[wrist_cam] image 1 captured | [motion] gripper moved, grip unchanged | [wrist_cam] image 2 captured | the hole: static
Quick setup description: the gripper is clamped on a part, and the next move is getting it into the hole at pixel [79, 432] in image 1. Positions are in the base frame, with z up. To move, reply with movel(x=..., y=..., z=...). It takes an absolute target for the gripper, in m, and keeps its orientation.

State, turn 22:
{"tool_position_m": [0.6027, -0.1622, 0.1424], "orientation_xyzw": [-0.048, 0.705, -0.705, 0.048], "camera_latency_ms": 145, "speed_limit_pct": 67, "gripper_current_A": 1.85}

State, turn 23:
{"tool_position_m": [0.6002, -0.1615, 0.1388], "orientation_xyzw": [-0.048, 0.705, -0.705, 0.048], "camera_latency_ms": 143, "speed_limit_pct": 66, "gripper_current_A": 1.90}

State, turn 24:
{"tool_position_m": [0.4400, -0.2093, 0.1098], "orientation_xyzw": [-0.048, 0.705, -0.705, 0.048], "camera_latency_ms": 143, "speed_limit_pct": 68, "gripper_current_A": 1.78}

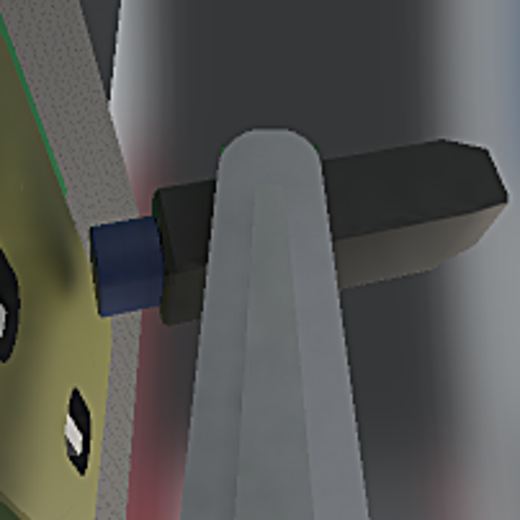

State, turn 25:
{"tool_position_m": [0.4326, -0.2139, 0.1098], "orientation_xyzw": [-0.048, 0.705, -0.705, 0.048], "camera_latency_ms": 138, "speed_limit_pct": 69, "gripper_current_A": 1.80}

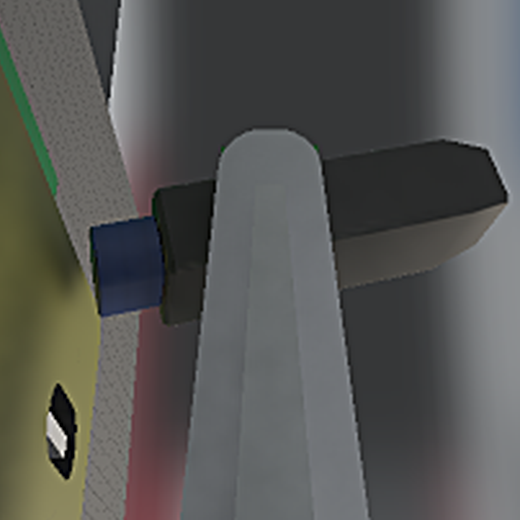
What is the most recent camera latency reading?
138 ms

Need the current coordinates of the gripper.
[0.4326, -0.2139, 0.1098]

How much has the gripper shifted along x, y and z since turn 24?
[-0.0074, -0.0046, 0.0000]
